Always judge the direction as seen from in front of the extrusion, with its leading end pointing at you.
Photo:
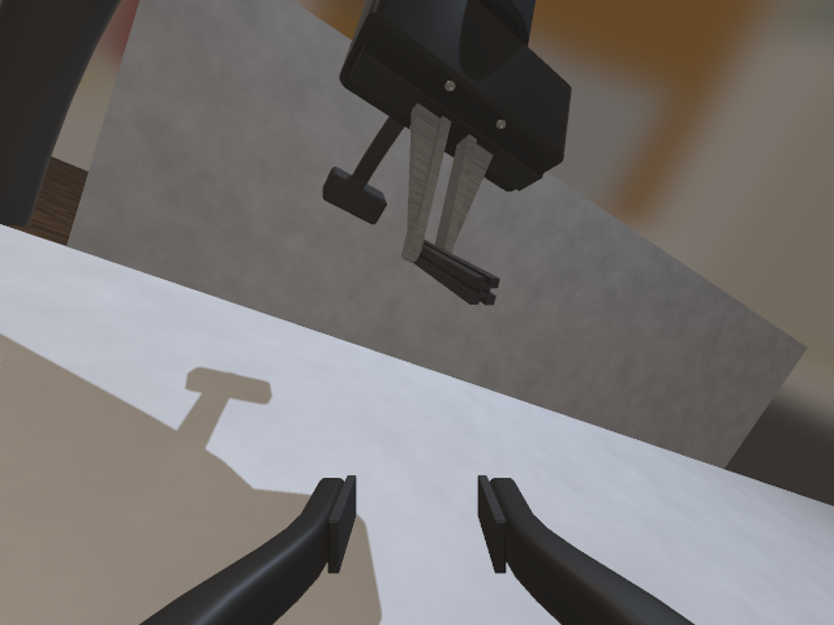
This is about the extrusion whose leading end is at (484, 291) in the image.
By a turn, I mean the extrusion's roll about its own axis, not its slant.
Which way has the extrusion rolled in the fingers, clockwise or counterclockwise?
Counterclockwise
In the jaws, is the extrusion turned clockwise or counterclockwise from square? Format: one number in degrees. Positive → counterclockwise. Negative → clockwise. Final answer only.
19
